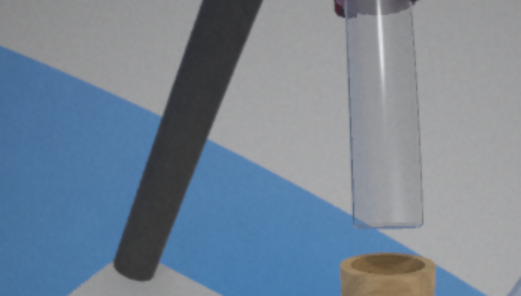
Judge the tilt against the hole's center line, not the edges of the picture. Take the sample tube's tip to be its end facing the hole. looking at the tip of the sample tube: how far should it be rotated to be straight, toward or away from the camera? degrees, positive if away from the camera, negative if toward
+13.7°
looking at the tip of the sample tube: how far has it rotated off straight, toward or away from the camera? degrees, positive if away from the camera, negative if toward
-13.7°
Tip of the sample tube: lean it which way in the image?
Left
